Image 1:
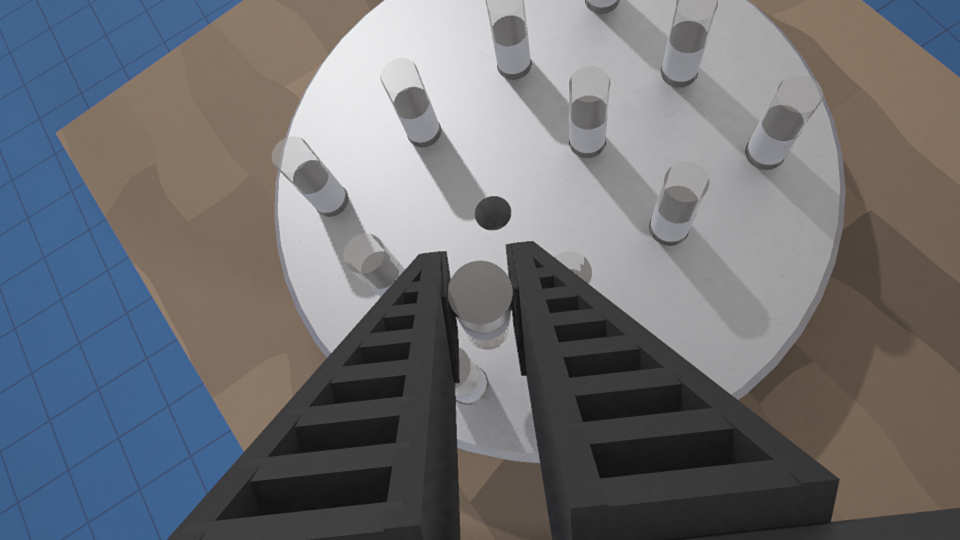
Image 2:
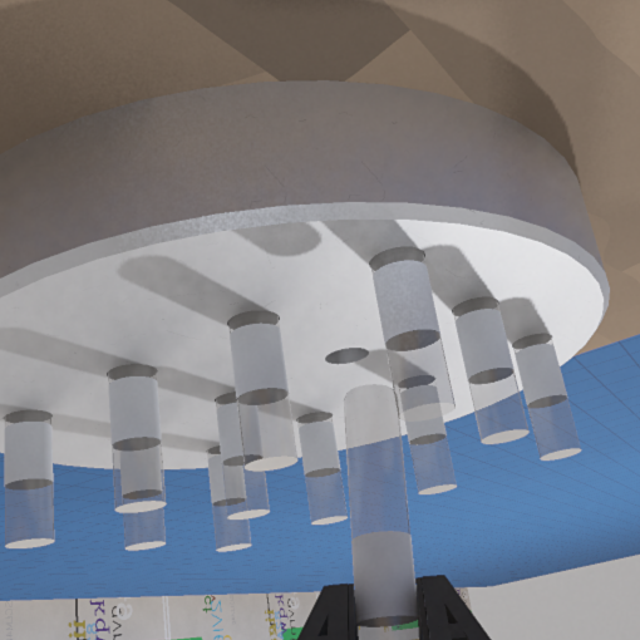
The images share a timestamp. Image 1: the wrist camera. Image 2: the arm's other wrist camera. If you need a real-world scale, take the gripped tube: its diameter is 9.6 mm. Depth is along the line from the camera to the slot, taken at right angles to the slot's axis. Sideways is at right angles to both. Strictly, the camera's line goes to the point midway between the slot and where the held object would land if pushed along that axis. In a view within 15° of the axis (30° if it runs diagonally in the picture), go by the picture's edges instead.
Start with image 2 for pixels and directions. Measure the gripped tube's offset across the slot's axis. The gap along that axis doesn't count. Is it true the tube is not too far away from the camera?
Yes
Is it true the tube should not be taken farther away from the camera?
No
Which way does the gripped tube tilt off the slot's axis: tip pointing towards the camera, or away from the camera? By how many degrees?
away, 7°
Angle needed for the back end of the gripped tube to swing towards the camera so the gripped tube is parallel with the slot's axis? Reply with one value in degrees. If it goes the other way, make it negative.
-7
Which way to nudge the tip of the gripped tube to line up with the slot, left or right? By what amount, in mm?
left, 3 mm
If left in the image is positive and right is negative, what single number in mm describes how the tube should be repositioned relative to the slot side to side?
+3 mm
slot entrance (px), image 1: (493, 213)
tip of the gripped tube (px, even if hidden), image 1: (487, 328)
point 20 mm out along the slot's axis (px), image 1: (483, 182)
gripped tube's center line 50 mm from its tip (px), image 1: (480, 293)
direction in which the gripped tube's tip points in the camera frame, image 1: [0.03, 0.19, 0.98]
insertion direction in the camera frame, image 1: [0.13, 0.29, 0.95]
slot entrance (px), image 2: (347, 356)
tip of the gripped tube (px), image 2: (370, 394)
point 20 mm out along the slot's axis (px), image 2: (361, 441)
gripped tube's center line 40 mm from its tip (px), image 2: (388, 632)
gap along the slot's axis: 21 mm
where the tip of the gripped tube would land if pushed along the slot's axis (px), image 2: (351, 287)
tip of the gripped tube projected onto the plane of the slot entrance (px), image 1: (498, 345)
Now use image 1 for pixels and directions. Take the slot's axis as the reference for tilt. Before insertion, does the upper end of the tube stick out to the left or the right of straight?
right
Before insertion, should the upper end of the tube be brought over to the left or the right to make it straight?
left
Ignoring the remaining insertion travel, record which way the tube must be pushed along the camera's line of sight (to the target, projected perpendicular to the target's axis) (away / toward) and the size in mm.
Away, 34 mm
